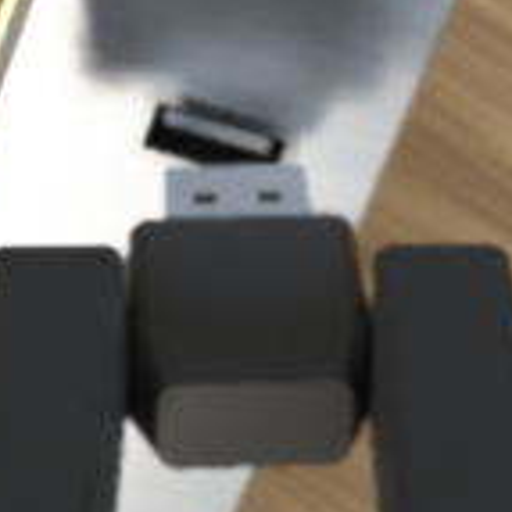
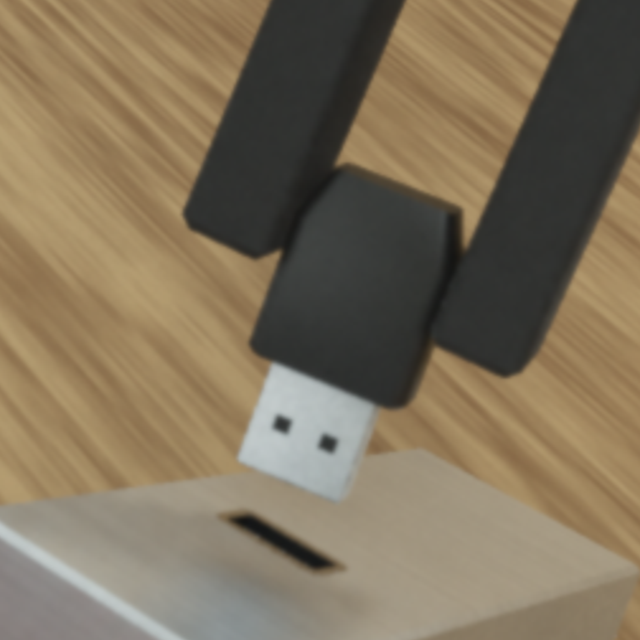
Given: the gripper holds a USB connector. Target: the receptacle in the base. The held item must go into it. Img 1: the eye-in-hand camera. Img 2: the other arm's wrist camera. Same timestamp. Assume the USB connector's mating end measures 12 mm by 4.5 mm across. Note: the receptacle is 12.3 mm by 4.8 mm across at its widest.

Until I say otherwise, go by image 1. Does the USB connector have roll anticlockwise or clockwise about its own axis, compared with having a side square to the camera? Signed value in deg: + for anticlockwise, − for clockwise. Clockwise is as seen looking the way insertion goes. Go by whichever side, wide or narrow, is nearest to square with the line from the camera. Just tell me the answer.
-5
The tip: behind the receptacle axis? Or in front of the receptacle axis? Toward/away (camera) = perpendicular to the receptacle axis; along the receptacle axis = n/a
Behind
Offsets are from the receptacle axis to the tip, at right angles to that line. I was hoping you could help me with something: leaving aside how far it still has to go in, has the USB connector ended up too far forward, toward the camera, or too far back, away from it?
back
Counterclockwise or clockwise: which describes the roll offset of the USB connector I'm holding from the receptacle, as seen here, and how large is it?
Counterclockwise, 20°.
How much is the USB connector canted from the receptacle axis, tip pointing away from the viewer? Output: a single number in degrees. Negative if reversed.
0
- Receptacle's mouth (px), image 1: [214, 144]
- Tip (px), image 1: [233, 188]
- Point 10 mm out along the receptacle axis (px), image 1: [218, 200]
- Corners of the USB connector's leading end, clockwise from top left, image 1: [162, 165], [304, 162], [303, 209], [163, 213]
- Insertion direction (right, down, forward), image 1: [-0.07, -0.29, 0.95]
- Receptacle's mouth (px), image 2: [281, 542]
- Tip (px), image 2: [292, 478]
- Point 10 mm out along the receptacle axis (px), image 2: [313, 457]
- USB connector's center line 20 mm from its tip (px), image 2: [356, 305]
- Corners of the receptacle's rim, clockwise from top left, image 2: [225, 518], [250, 514], [338, 565], [313, 571]
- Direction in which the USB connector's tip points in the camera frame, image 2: [-0.35, 0.92, 0.15]
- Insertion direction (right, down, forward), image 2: [-0.35, 0.92, 0.15]
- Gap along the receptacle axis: 6.8 mm
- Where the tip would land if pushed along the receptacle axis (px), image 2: [271, 535]
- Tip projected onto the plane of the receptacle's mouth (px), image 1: [230, 150]
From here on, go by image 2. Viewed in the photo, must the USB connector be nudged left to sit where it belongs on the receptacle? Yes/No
No
